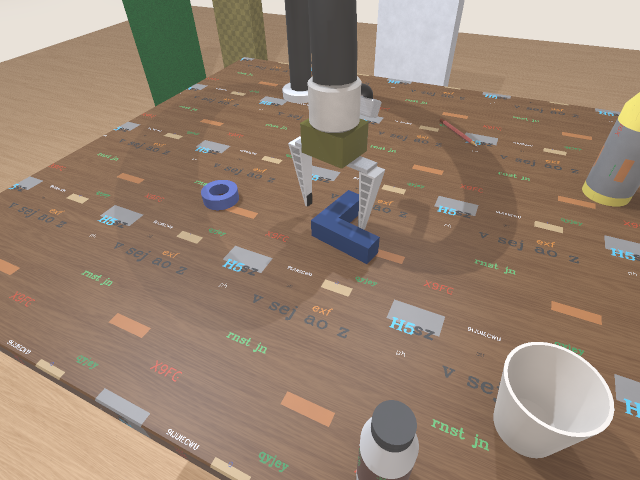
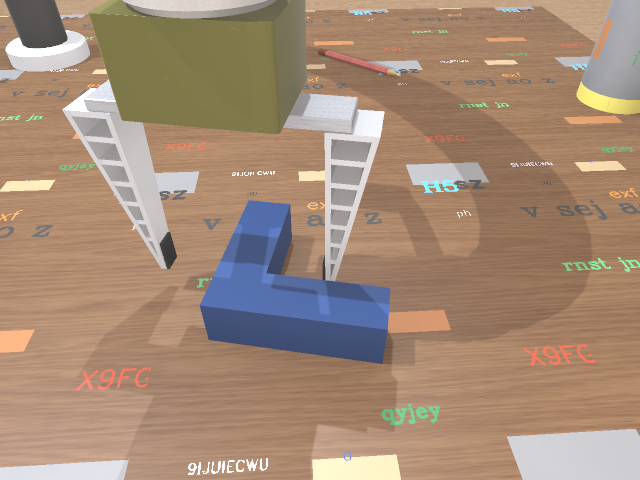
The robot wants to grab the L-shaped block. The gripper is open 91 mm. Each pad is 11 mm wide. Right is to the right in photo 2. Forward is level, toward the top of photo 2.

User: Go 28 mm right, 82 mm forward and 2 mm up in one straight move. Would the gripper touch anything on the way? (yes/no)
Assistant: no
